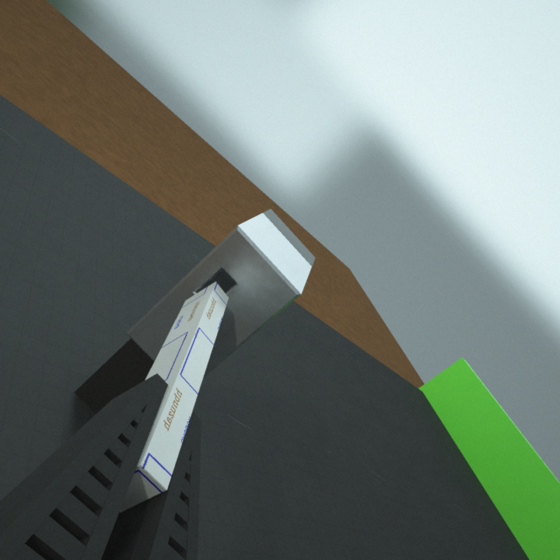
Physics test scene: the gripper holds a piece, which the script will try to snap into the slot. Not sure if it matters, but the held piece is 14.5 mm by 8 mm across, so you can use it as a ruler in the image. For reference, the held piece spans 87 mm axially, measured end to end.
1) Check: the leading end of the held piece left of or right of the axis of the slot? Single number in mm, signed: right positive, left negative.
-1.0
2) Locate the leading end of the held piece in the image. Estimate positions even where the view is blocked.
(207, 298)
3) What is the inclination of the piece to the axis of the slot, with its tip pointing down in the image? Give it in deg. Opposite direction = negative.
-11
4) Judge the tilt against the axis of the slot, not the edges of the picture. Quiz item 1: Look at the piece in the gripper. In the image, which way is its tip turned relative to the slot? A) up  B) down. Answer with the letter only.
A
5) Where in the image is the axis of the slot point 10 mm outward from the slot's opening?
(208, 294)
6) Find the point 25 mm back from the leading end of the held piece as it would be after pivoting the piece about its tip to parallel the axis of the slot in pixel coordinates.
(184, 319)
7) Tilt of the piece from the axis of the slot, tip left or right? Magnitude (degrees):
6 degrees left
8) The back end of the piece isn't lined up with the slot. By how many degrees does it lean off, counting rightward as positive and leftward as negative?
+6°
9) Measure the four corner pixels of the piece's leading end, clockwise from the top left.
(185, 300), (215, 281), (228, 297), (198, 315)
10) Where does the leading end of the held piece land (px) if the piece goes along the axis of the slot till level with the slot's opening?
(213, 293)
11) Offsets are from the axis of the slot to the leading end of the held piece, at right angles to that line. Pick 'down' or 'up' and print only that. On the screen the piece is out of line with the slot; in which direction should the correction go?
up
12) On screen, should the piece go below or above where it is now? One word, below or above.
above
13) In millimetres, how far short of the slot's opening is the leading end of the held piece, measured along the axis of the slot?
8.2 mm
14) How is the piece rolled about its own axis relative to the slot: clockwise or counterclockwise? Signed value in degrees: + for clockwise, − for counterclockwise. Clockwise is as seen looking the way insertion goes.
10
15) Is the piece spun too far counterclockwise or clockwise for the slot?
Clockwise
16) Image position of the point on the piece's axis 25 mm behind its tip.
(192, 333)
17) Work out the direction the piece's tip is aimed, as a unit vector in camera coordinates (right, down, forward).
[0.04, -0.41, 0.91]
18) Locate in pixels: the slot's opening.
(215, 288)
